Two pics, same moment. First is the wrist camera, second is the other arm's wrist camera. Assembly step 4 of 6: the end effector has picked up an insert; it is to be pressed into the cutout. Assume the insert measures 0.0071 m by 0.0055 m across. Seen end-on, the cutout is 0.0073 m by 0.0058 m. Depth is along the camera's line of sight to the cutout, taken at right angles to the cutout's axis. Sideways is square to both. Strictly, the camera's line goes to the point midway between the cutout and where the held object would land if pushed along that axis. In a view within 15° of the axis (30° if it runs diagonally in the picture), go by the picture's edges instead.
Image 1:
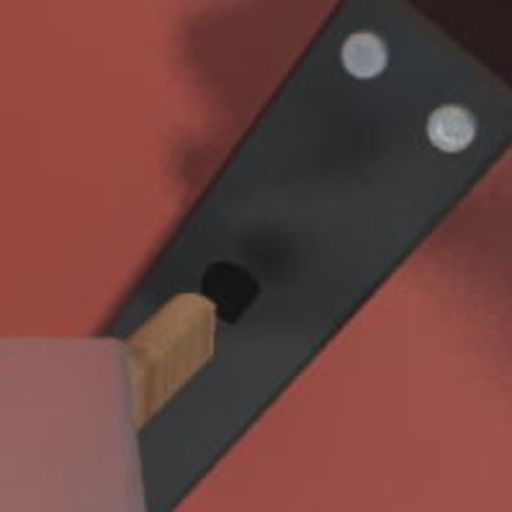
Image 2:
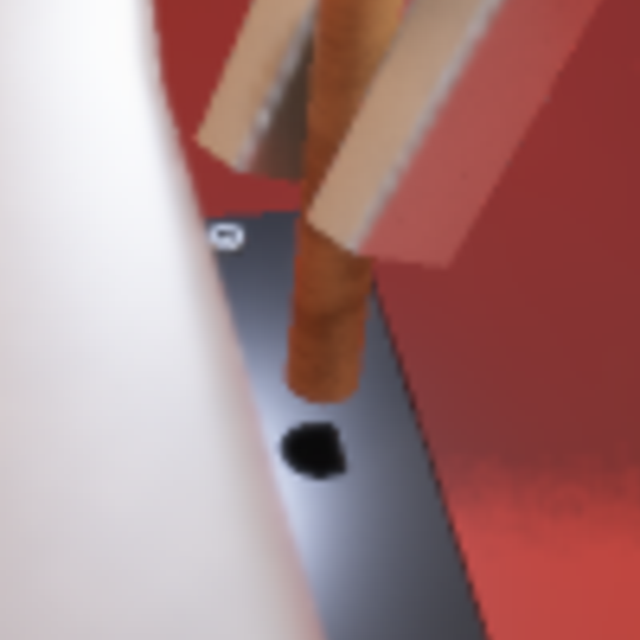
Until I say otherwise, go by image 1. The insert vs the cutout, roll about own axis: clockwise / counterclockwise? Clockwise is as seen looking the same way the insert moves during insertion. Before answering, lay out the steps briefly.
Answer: Across its tip, its midline runs from x=171, y=317 to x=220, y=332
Matched to the cutout, that would run from x=175, y=306 to x=216, y=343
So it's rolled about 30° counterclockwise
Final answer: Counterclockwise
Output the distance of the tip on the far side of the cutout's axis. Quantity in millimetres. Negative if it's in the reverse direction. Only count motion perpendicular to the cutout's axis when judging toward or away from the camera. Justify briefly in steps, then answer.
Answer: Image 1: tip at x=196, y=324, cutout at x=229, y=295
Image 2: tip at x=322, y=378, cutout at x=318, y=449
Let g be the gap along the axis, d the offset away from image 1's camera, and s the offset downward in image 1
s ≈ -0.2 mm
In image 1 it looks 4.4 mm out along the axis: 0.63 g + 0.78 d = 4.4
In image 2 it looks 6.8 mm out along the axis: 0.69 g - 0.71 d + 0.12 s = 6.8
Solving: g = 8.6 mm, d = -1.3 mm
Final answer: -1.3
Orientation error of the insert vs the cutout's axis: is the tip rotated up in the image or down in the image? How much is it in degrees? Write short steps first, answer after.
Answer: Tip at x=196, y=324
10 mm back along its center line: x=146, y=372
If it were straight, that would be at x=146, y=372
The difference has a component of 0.0 px down in the image
At about 10.52 px/mm, that's 0.0 / 10.52 = 0.0 mm
Its rear end leans asin(0.0 / 10) = 0° that way
Final answer: 0°
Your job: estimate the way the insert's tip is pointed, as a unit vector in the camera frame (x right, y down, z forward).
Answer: [0.54, -0.50, 0.68]
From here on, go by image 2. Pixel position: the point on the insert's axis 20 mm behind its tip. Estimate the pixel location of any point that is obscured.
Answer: x=338, y=218
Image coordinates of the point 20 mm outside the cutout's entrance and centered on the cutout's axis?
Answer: x=335, y=299
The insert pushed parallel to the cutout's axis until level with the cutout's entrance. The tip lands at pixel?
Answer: x=315, y=440
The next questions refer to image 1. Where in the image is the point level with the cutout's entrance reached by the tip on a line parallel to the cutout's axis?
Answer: x=235, y=287
